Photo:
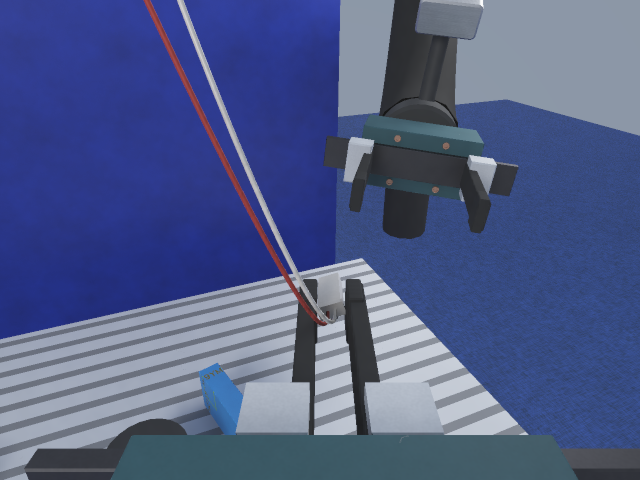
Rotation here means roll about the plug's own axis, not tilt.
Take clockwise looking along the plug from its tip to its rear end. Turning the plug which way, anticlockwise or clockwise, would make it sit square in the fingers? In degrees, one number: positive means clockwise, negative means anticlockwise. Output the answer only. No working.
-18
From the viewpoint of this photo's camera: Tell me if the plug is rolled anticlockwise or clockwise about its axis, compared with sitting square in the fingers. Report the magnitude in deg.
18 degrees anticlockwise
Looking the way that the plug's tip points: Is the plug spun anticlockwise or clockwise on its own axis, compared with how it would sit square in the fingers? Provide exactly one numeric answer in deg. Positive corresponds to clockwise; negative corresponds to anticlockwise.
-18
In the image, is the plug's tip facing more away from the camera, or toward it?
Away
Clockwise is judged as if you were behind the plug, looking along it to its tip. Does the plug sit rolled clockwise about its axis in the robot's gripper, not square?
No
